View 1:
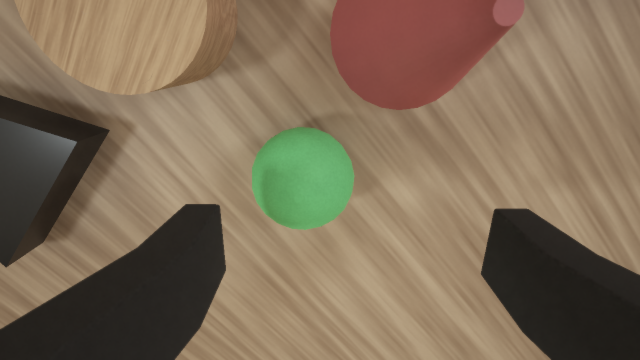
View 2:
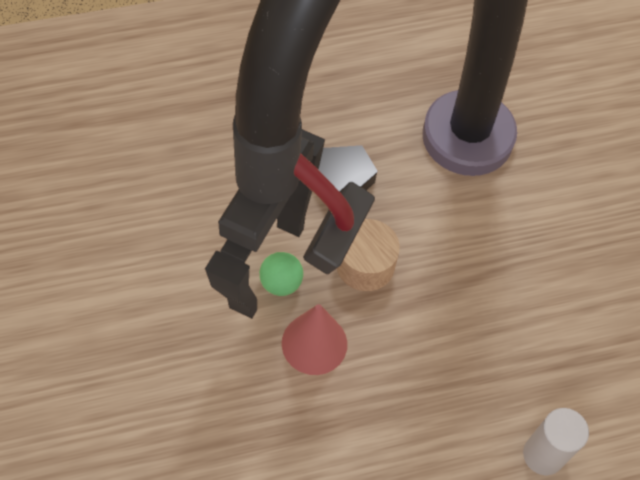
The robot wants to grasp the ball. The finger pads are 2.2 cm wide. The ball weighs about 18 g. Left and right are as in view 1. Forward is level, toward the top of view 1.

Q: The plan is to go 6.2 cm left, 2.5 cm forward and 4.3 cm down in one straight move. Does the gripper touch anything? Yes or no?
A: Yes
